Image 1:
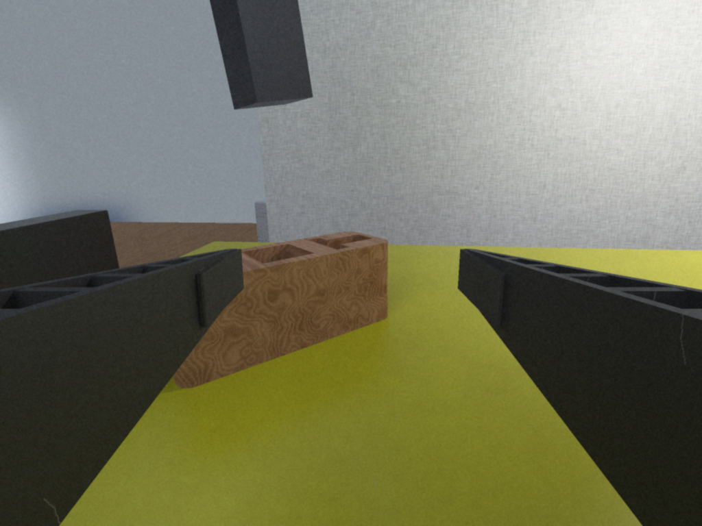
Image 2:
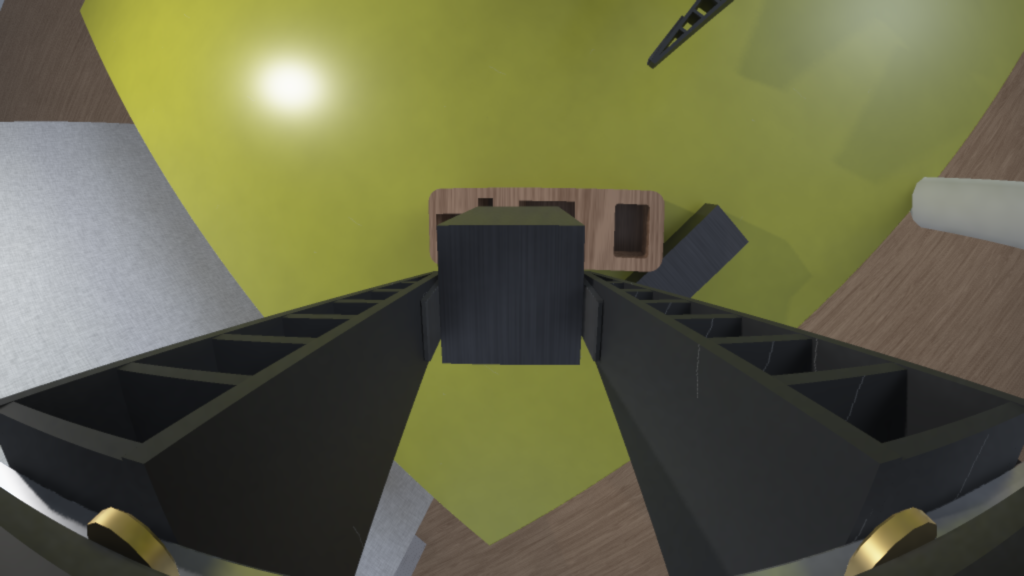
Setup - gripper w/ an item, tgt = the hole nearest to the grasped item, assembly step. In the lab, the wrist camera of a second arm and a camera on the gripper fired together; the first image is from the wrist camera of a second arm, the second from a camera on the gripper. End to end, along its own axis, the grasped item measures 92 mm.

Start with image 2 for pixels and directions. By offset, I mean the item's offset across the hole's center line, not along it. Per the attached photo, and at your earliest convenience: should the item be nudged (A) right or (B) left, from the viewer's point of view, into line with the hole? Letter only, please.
A
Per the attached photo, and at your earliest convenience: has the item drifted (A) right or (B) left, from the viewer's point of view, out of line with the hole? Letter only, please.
B
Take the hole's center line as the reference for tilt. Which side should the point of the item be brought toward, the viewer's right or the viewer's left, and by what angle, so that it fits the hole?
The viewer's right, 7°
